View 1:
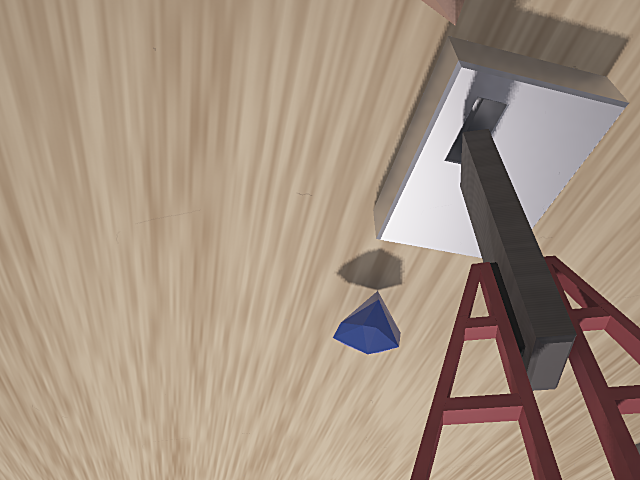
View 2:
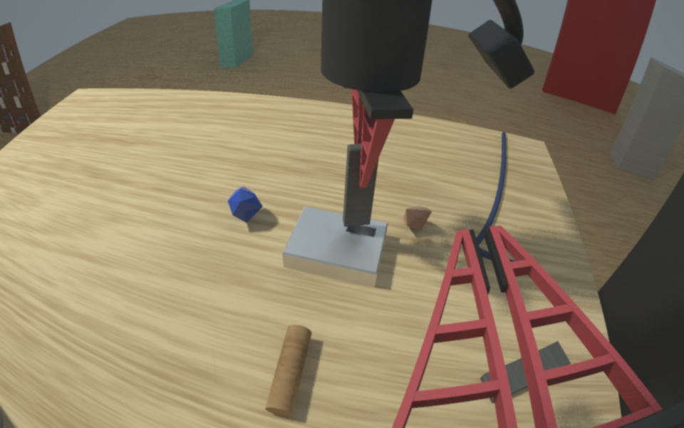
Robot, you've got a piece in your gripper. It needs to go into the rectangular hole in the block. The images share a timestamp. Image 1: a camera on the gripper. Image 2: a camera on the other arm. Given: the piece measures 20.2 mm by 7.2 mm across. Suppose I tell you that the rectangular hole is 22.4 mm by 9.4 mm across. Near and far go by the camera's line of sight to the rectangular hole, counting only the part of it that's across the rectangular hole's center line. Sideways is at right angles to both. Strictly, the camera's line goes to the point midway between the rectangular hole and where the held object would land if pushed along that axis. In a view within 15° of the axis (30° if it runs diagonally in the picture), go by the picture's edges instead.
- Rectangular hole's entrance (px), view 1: (475, 133)
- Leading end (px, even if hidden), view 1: (472, 157)
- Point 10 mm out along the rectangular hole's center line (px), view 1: (482, 153)
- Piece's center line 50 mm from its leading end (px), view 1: (519, 285)
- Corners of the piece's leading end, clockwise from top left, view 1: (465, 132), (484, 130), (479, 179), (462, 182)
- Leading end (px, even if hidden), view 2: (356, 223)
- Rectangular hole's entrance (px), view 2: (361, 229)
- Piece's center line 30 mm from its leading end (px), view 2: (359, 193)
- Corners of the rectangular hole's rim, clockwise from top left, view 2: (348, 222), (376, 228), (374, 236), (346, 231)
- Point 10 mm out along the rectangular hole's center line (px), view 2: (362, 220)
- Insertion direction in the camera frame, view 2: [-0.04, 0.72, 0.69]
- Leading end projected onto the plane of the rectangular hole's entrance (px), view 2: (355, 228)
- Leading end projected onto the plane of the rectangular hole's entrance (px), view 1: (468, 145)
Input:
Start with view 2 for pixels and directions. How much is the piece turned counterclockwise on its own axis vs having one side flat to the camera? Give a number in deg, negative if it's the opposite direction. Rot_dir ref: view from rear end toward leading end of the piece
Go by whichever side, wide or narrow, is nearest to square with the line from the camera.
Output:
15
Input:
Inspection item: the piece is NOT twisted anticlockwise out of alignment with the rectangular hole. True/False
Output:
False
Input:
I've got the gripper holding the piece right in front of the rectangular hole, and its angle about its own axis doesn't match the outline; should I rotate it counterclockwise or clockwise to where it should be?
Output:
Rotate it 23° clockwise.
